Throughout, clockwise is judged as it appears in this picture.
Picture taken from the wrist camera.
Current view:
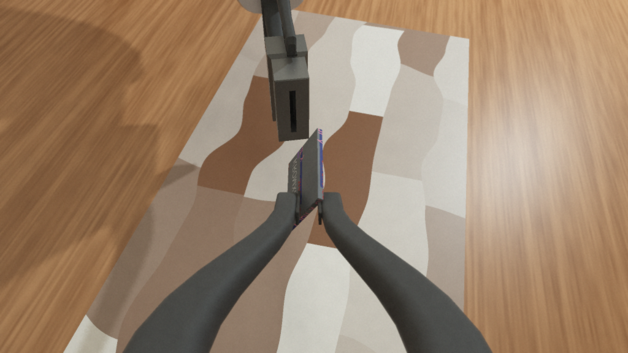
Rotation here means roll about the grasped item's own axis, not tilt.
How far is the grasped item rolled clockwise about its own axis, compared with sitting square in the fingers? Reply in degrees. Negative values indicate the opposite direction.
28
